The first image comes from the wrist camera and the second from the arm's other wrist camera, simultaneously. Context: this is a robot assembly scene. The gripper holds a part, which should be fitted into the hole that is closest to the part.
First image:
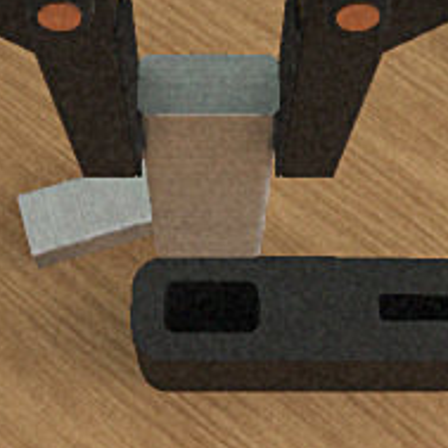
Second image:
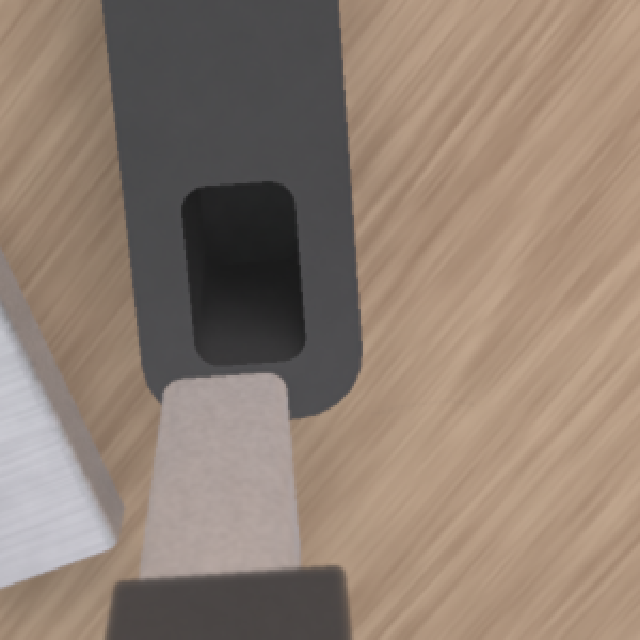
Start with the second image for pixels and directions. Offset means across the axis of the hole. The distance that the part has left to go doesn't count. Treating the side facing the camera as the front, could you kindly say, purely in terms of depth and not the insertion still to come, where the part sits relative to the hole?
Behind it
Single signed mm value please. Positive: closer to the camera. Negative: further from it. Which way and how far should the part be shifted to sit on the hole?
0.8
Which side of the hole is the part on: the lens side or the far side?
the far side
